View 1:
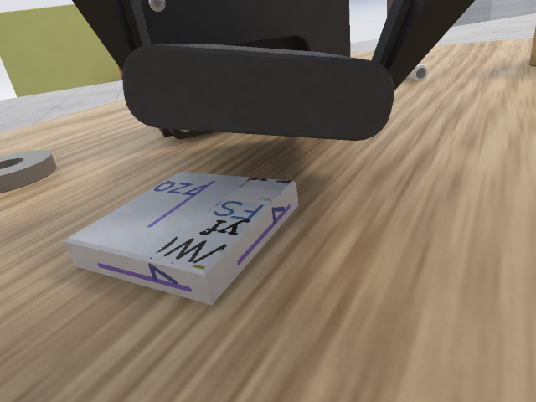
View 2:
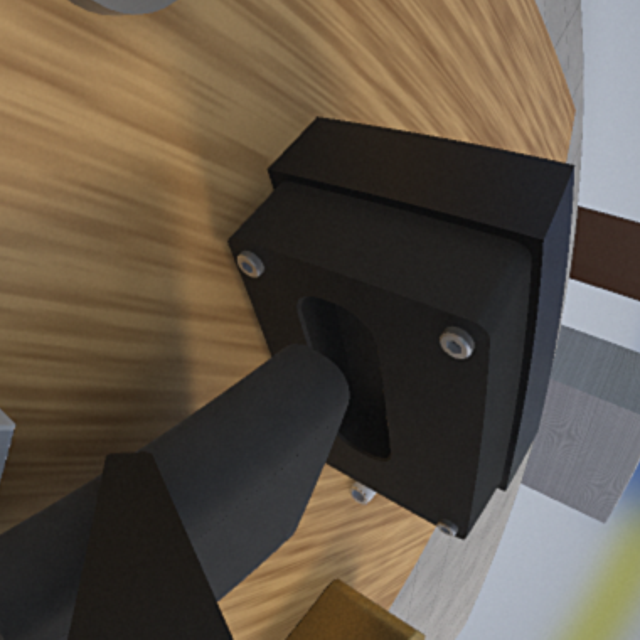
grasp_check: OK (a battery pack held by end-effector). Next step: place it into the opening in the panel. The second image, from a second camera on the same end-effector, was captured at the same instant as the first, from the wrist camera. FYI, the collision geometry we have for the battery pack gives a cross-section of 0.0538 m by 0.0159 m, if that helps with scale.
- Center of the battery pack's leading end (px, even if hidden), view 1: (261, 71)
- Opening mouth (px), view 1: (250, 66)
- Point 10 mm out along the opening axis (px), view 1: (259, 68)
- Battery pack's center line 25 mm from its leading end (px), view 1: (260, 77)
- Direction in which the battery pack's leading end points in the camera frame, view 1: [-0.01, -0.40, 0.92]
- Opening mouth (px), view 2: (349, 390)
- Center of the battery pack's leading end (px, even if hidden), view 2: (291, 452)
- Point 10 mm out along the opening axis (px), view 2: (322, 425)
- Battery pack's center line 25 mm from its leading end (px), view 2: (203, 525)
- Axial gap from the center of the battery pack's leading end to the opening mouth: 19.4 mm
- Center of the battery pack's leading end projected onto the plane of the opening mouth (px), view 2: (347, 381)
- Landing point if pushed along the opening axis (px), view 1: (243, 68)

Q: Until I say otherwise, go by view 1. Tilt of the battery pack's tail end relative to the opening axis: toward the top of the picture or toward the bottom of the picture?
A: Down

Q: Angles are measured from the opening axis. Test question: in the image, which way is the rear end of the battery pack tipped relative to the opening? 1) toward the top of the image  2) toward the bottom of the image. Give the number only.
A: 2

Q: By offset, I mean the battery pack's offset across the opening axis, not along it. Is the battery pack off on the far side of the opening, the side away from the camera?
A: No

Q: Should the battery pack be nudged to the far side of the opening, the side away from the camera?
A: Yes

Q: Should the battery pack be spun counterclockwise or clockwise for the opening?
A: Counterclockwise

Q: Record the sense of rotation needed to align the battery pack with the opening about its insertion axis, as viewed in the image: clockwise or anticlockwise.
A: anticlockwise

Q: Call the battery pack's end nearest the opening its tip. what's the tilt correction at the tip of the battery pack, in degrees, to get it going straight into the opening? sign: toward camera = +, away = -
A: +21.6°

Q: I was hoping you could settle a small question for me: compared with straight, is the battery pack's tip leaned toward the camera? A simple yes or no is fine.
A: No

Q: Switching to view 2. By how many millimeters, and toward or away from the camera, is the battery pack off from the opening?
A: 2.7 mm toward the camera.

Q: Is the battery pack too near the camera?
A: Yes
